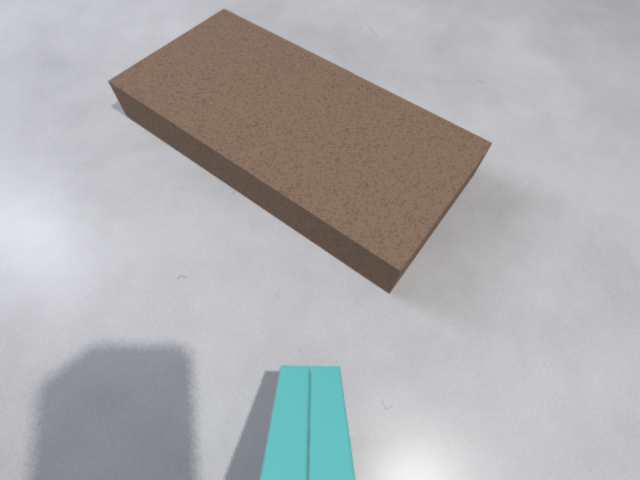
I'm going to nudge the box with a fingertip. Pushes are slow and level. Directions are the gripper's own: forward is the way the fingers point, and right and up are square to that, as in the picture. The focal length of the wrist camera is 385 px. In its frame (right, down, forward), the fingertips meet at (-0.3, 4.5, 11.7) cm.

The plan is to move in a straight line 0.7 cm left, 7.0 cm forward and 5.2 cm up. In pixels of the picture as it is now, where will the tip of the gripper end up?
(297, 165)

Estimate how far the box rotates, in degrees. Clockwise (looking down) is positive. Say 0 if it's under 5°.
-13

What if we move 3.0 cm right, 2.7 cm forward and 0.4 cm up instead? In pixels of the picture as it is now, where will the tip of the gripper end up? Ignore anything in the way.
(392, 324)
